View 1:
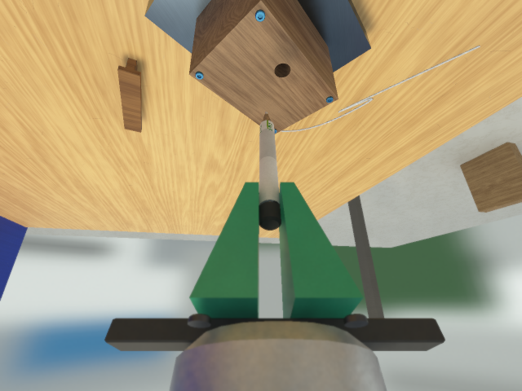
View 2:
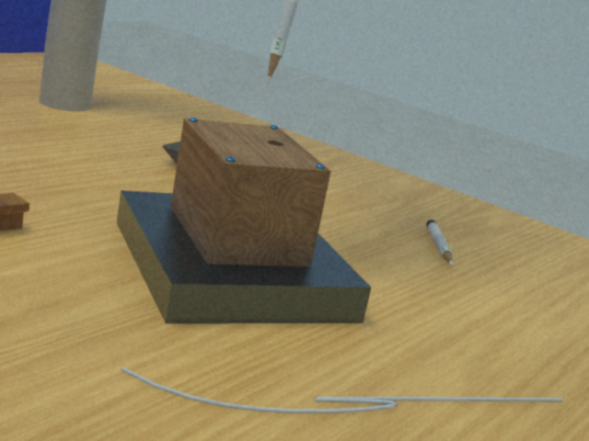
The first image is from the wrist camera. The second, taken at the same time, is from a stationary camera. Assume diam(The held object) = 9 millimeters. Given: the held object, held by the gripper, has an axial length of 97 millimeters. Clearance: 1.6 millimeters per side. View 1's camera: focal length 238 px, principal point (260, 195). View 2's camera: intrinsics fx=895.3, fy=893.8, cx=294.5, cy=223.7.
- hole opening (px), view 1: (282, 70)
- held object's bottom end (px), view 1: (266, 111)
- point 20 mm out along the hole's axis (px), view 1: (284, 90)
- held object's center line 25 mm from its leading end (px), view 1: (266, 130)
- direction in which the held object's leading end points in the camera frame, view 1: [0.00, -0.71, 0.70]
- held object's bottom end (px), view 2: (267, 83)
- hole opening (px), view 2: (275, 143)
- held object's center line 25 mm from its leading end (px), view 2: (277, 48)
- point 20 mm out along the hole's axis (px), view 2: (280, 114)
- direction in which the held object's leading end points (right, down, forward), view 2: [-0.28, 0.96, -0.03]
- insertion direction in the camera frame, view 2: [-0.19, 0.93, 0.33]
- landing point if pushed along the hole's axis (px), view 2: (257, 138)
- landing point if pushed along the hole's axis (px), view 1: (264, 71)
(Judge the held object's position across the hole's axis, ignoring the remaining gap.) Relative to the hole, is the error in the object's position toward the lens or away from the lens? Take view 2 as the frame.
Away from the lens
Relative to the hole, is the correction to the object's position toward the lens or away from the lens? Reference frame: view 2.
Toward the lens
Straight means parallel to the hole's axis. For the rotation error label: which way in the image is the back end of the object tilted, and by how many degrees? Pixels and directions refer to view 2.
Right, 6°
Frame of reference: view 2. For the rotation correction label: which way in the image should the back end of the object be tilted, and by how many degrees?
Left, 6°
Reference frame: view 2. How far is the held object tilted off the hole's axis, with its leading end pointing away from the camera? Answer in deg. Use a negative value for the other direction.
-21
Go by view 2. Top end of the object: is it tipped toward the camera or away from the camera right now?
away
